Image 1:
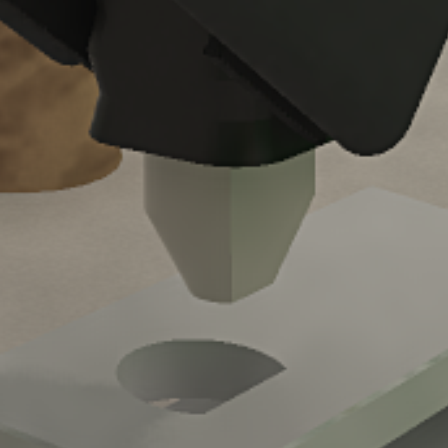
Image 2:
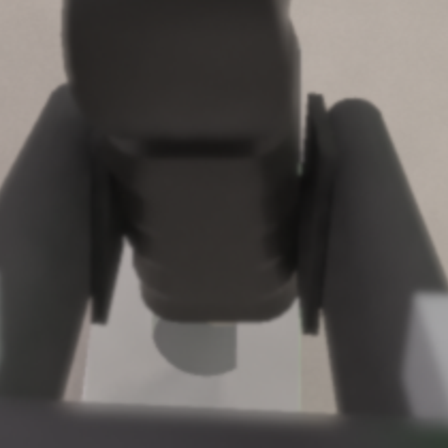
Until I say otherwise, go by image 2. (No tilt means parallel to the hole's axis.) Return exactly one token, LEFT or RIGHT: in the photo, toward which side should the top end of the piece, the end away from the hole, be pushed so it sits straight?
RIGHT
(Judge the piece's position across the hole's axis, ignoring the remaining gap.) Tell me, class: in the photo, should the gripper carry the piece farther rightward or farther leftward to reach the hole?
It should carry it farther leftward.
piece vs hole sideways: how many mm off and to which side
3 mm, right
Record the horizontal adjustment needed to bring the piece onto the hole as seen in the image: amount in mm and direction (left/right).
3 mm left
